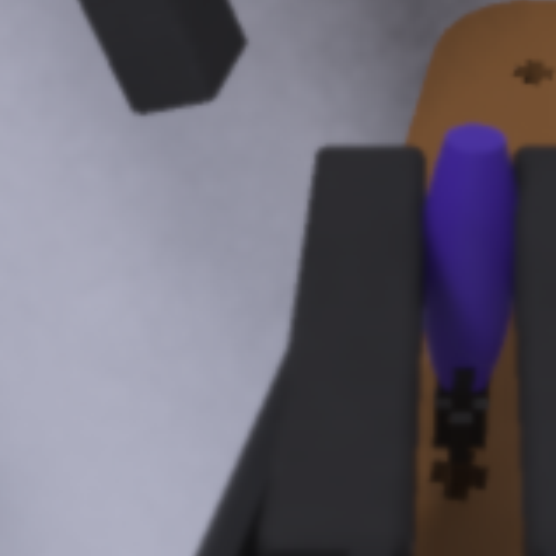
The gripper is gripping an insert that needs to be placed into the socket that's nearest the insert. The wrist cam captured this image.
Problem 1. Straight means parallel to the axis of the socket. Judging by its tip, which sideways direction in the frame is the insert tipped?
Left
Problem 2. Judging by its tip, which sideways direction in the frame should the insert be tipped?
Right
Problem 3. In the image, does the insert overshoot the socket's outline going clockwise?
No.
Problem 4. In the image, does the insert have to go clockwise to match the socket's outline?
Yes.
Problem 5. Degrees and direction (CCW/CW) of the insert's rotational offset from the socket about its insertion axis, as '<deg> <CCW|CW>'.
9.0 CCW
